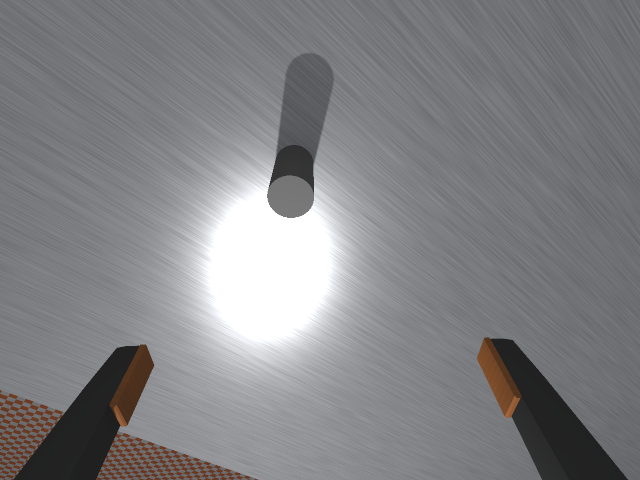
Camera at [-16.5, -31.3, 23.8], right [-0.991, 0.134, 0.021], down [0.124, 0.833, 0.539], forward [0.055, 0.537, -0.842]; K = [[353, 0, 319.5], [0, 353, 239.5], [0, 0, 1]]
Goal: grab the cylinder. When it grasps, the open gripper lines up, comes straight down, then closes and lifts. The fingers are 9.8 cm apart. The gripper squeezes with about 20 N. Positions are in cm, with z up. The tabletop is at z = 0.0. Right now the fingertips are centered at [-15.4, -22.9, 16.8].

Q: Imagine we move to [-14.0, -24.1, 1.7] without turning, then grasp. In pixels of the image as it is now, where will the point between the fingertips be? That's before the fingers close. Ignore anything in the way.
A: [290, 152]

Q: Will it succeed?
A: No.

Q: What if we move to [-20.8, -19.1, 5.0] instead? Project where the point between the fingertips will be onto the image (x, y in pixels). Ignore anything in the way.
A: [408, 232]

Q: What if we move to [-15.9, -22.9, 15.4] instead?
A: [332, 315]
